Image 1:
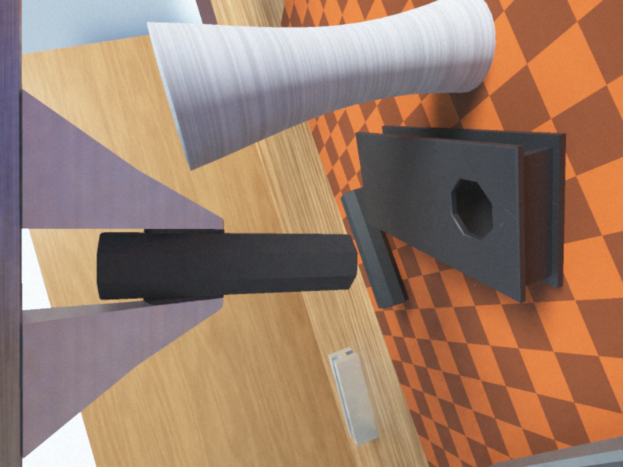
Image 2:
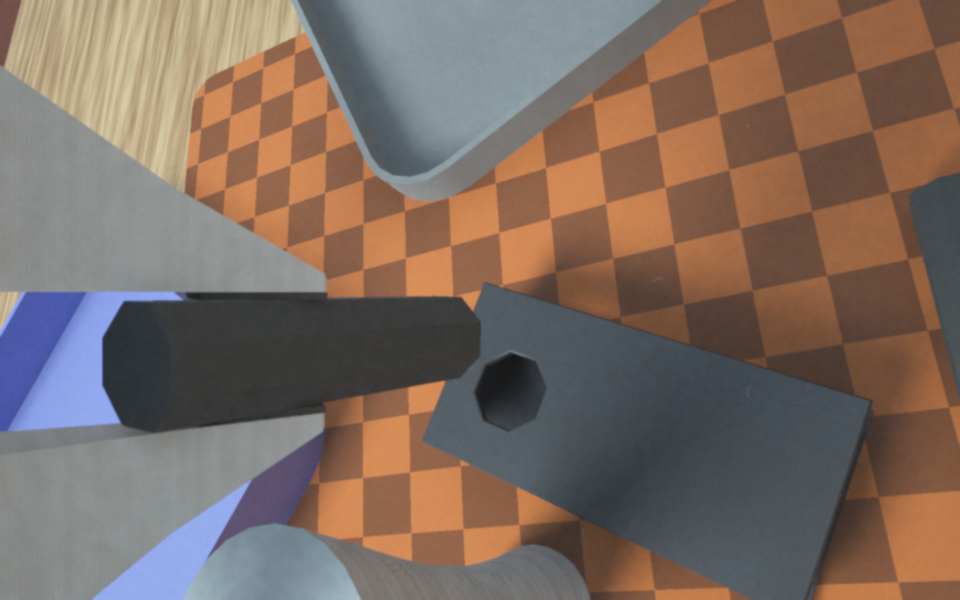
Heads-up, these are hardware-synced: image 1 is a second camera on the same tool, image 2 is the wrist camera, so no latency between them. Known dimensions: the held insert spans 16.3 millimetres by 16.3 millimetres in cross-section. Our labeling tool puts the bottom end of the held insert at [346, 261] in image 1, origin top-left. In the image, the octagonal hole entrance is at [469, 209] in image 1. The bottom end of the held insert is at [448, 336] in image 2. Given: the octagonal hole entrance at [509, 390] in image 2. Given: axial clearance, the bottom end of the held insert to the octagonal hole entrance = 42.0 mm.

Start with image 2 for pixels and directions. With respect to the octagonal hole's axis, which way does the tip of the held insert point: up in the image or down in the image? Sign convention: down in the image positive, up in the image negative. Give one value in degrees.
-17
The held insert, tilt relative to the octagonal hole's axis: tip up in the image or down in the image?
up
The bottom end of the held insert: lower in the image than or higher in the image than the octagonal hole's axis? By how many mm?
higher, 5.9 mm
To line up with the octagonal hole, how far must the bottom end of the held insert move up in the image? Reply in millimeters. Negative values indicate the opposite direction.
-5.9
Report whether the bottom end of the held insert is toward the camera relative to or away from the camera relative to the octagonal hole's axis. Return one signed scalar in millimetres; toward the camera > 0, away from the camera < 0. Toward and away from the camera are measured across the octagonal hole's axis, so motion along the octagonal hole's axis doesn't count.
4.7
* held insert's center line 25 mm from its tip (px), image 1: [265, 262]
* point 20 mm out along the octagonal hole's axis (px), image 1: [415, 227]
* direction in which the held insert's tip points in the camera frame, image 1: [0.94, 0.01, 0.34]
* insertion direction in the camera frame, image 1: [0.92, -0.28, 0.26]
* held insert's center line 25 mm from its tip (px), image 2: [363, 344]
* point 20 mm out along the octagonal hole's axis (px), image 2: [471, 375]
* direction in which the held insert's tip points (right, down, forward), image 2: [0.56, -0.01, 0.83]
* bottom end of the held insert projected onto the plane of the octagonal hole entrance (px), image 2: [533, 374]
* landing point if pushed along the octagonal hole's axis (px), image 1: [460, 223]
